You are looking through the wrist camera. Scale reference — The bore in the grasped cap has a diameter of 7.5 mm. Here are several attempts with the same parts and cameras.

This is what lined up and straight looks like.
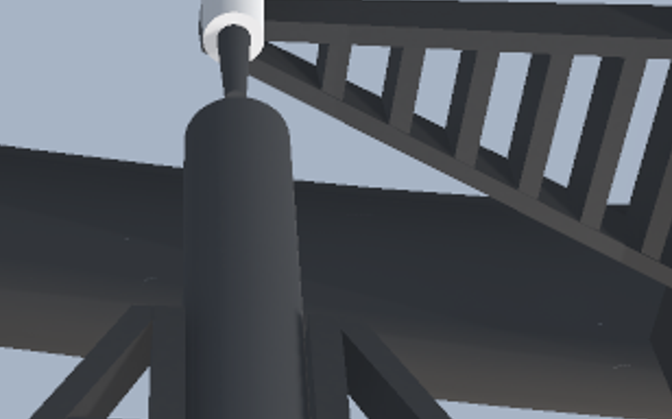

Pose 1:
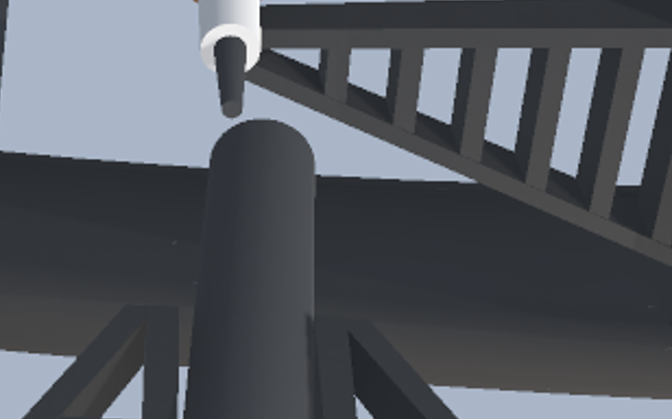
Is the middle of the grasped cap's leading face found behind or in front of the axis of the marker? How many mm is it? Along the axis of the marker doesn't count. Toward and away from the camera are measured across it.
in front, 0.3 mm
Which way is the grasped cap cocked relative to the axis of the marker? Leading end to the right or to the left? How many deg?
right, 3.0 degrees
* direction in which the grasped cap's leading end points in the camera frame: [0.11, -0.55, 0.83]
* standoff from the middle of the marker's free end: 9.6 mm

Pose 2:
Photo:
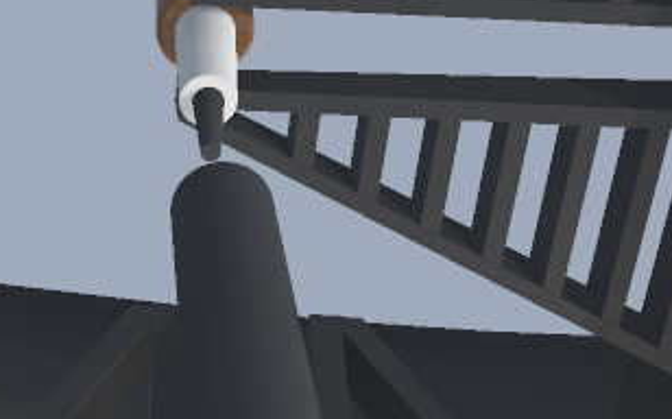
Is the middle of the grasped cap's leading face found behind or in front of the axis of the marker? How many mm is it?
in front, 1.0 mm
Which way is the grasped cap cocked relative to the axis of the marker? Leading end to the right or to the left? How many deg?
left, 1.9 degrees
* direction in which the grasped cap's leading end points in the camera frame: [0.02, -0.41, 0.91]
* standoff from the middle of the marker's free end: 12.6 mm

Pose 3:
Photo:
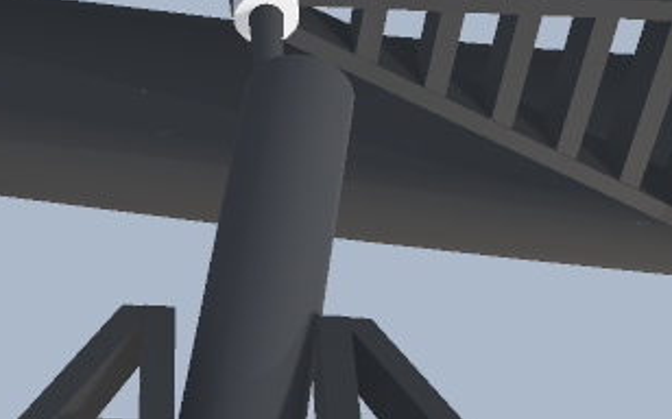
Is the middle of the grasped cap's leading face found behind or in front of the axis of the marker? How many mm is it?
in front, 1.3 mm
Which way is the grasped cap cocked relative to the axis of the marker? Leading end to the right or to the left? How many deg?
right, 8.9 degrees
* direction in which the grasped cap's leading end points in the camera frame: [0.20, -0.75, 0.63]
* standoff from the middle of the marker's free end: 2.0 mm

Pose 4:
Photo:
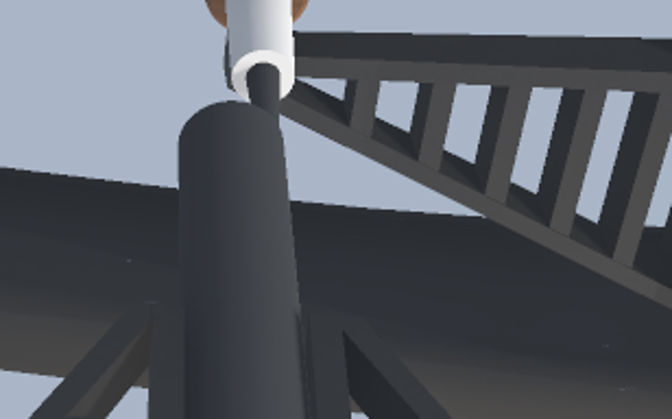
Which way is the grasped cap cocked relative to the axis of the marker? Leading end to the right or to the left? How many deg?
left, 0.5 degrees
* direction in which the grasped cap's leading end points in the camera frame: [0.04, -0.61, 0.79]
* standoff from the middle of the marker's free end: 0.5 mm

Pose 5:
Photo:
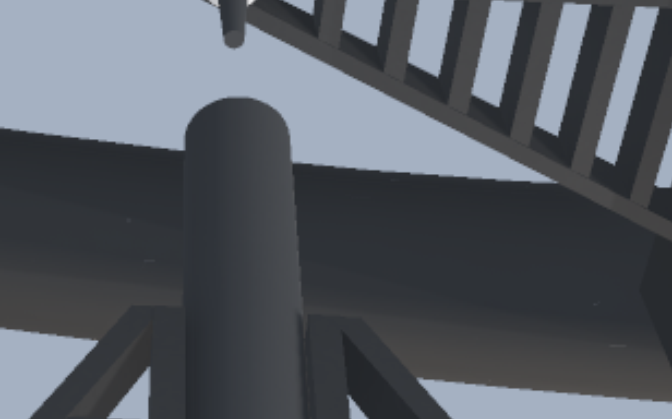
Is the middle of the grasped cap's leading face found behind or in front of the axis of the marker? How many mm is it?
behind, 1.6 mm
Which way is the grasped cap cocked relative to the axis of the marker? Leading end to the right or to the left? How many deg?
0.0 degrees
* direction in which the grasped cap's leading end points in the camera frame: [0.05, -0.62, 0.78]
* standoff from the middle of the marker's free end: 14.8 mm

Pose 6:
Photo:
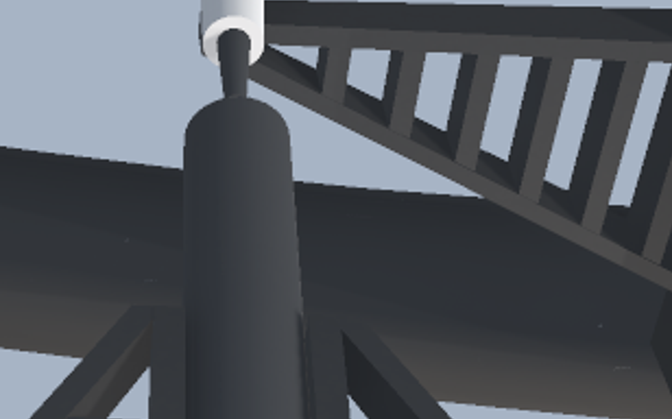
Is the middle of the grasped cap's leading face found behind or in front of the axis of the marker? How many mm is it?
in front, 0.1 mm
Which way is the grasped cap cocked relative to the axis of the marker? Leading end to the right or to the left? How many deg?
0.0 degrees
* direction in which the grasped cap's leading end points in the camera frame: [0.05, -0.62, 0.78]
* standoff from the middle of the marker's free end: 6.0 mm

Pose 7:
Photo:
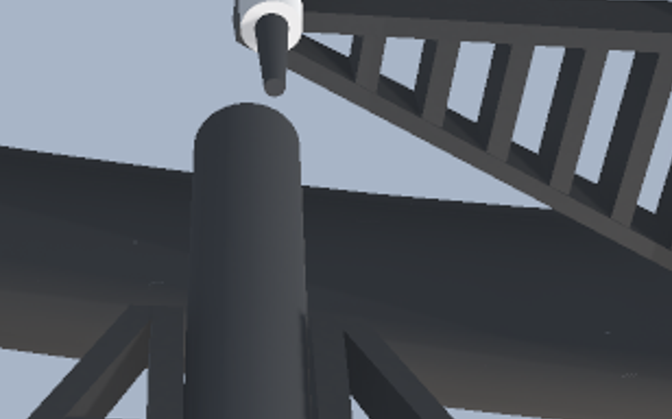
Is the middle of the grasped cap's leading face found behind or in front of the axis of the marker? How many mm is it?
behind, 1.6 mm
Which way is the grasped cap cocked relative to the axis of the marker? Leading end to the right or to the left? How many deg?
right, 0.9 degrees
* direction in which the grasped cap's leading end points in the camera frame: [0.07, -0.60, 0.80]
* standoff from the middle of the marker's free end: 7.2 mm
